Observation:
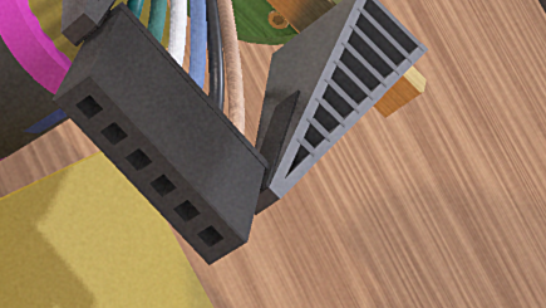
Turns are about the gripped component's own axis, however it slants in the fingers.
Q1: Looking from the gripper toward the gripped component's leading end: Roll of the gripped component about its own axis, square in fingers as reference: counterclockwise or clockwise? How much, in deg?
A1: 5° counterclockwise
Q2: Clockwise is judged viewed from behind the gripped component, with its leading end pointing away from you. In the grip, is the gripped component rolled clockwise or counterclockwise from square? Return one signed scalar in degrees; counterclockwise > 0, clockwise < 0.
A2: +5
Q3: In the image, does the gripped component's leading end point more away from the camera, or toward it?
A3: toward
